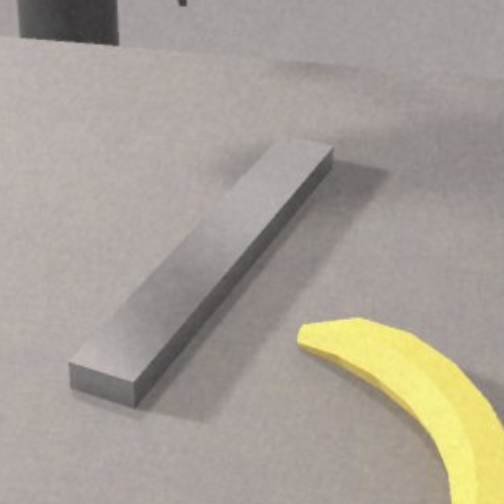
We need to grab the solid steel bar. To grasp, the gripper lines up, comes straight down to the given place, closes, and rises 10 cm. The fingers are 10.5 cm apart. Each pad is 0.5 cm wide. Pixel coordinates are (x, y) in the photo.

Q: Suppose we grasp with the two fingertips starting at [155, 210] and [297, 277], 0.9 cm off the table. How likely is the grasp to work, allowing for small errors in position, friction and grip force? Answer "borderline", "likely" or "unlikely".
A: borderline
